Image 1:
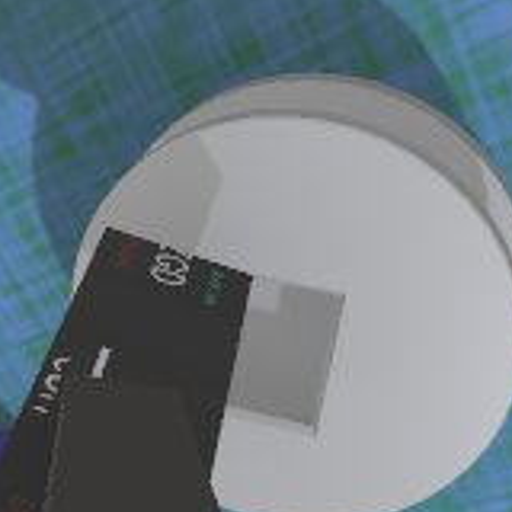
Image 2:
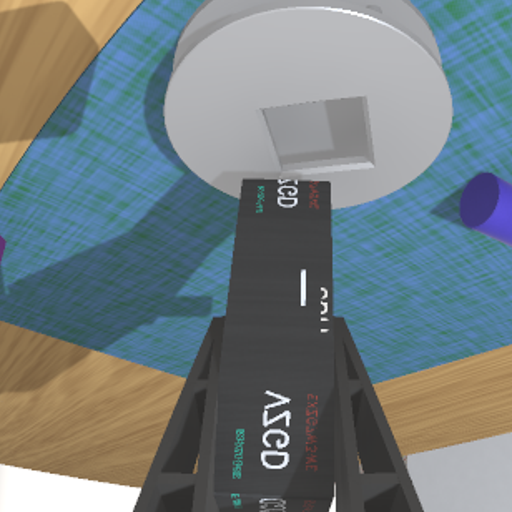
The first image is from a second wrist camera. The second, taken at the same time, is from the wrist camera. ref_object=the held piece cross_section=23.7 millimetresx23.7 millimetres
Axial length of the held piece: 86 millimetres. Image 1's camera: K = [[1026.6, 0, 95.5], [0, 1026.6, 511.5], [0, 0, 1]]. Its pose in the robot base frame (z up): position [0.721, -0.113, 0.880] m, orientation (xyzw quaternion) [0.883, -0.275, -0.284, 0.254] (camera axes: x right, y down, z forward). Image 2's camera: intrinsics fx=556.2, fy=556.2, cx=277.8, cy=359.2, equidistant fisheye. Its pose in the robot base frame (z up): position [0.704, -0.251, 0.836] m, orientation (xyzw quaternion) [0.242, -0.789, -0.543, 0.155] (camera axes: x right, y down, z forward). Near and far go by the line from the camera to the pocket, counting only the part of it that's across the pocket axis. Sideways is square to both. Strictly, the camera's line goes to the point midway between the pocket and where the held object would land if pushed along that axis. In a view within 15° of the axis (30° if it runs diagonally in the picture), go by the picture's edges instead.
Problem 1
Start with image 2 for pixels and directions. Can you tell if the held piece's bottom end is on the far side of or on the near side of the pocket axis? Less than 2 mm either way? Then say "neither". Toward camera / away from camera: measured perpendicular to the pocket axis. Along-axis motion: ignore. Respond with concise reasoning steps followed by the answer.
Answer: Image 2: leading end at (285, 209), pocket at (319, 139)
Image 1: leading end at (159, 313), pocket at (248, 351)
Let g be the gap along the axis, d the offset away from image 2's camera, and s the offset to the right in image 2
s ≈ -9.5 mm
In image 2 it looks 19.8 mm out along the axis: 0.72 g + 0.69 d + 0.03 s = 19.8
In image 1 it looks -15.6 mm across the axis (right is positive): -0.99 d + 0.11 s = -15.6
Solving: g = 13.8 mm, d = 14.7 mm
Answer: Far side
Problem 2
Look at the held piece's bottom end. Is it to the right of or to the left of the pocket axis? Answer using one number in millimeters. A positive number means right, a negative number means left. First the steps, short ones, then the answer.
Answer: Leading end at (285, 209), pocket at (319, 139)
Gap along the axis ≈ 13.9 mm
Pushed straight in, it lands at (286, 173)
Its miss has a component of 33.0 px left
Scale that way ≈ 3.49 px/mm
Offset = 33.0 / 3.49 = 9.5 mm
Answer: -9.5
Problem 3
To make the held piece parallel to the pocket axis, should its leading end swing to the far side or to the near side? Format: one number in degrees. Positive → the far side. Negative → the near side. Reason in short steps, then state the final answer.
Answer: If it were straight, the held piece would be seen about 53° from end-on
It's seen about 44° from end-on
Its tail end leans 53 - 44 = 9° to the near side, so its leading end points to the far side
Answer: -9
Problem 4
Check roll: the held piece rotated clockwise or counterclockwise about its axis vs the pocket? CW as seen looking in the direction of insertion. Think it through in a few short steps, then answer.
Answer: Across its leading end, its midline runs from (245, 208) to (325, 211)
Matched to the pocket, that would run from (247, 214) to (325, 205)
So it's rolled about 12° clockwise
Answer: Clockwise
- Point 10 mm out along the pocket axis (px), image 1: (232, 380)
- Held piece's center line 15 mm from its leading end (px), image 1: (142, 363)
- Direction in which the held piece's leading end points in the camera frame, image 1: [0.21, -0.64, 0.74]
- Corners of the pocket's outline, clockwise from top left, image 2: (261, 112), (362, 99), (370, 165), (282, 174)
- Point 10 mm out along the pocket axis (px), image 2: (320, 166)
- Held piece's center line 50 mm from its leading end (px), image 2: (278, 362)
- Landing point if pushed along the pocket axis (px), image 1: (184, 275)
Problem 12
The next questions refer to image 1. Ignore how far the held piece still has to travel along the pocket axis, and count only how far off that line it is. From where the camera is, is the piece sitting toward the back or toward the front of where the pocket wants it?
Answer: front
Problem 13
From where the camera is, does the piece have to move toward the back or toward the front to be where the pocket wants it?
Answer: back
